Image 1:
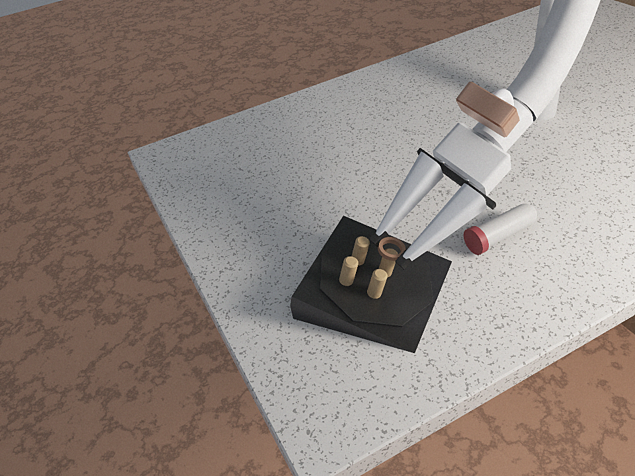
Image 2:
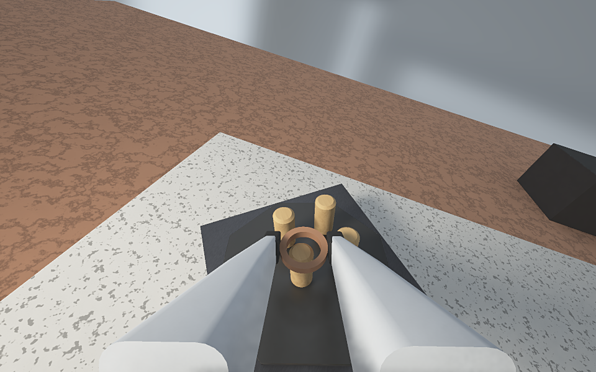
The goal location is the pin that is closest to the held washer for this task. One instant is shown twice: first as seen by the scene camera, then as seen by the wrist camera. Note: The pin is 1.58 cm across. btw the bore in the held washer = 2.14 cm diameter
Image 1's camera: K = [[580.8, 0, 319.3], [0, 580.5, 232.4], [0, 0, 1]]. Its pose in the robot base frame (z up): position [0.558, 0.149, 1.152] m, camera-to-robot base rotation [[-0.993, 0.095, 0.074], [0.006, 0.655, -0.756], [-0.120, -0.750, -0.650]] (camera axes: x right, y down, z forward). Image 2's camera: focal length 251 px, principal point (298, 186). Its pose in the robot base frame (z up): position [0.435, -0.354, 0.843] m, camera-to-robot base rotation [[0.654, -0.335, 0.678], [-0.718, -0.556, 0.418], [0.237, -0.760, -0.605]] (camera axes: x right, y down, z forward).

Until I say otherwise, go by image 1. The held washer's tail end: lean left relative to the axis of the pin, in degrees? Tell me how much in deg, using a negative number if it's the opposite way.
0
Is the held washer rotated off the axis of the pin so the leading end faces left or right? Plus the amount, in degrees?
0 deg
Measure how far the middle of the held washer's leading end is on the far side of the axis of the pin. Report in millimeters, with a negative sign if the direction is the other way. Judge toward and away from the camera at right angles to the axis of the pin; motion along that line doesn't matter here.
1.3
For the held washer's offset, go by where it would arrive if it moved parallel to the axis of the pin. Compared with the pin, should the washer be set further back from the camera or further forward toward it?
Further forward
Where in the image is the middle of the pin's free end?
(391, 252)
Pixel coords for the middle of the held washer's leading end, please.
(391, 250)
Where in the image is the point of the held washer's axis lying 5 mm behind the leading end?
(392, 247)
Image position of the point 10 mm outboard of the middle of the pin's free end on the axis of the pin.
(393, 246)
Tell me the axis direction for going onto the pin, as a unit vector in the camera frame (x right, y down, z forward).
[-0.13, 0.67, 0.73]
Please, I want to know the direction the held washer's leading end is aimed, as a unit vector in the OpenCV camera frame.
[-0.13, 0.67, 0.73]
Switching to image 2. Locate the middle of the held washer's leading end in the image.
(303, 251)
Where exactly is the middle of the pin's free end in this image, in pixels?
(301, 251)
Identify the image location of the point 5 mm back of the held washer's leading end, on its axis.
(303, 247)
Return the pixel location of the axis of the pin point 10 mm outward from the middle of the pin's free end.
(301, 243)
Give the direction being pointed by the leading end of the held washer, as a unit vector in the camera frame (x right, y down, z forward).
[0.02, 0.71, 0.70]
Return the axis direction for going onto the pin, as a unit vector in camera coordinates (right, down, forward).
[0.01, 0.71, 0.70]
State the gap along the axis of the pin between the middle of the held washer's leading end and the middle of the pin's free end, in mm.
1.6 mm
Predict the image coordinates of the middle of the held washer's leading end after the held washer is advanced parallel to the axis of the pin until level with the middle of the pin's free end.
(303, 252)
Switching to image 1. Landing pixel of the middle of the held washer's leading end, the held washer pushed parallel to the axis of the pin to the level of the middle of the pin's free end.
(390, 251)
